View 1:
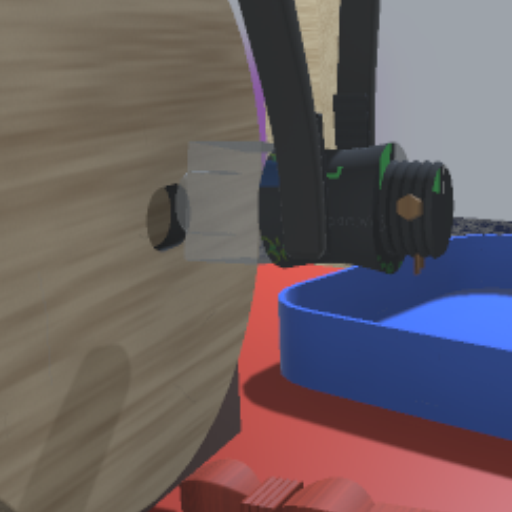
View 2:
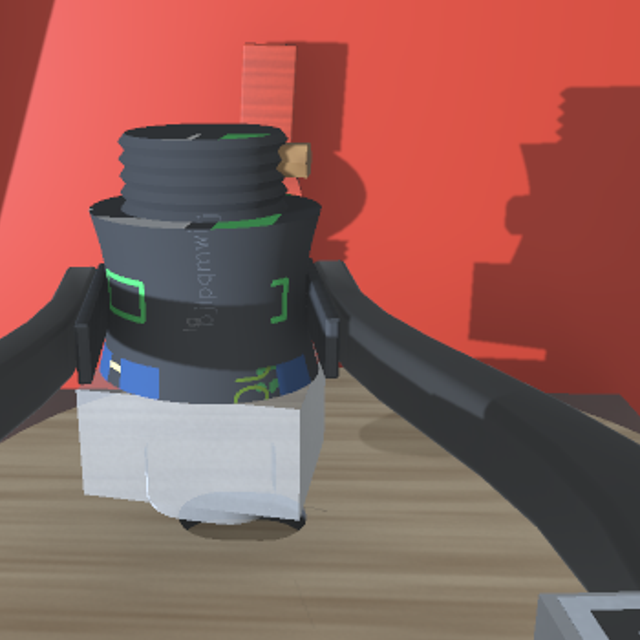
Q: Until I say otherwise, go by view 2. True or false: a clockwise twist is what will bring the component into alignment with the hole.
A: False
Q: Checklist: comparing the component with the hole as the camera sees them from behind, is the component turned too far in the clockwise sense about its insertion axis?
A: Yes
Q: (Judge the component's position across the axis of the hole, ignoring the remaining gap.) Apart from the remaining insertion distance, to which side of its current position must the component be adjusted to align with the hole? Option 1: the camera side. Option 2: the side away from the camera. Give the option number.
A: 2
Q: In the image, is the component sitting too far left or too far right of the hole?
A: Left
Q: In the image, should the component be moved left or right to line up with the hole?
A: Right
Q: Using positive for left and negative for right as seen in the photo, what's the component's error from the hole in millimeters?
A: +5.2 mm
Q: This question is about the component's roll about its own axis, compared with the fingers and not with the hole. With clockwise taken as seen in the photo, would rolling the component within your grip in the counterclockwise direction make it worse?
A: No
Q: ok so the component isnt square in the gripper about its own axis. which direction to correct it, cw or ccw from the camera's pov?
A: ccw
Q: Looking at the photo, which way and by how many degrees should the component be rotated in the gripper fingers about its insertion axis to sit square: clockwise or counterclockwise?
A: counterclockwise, 15°
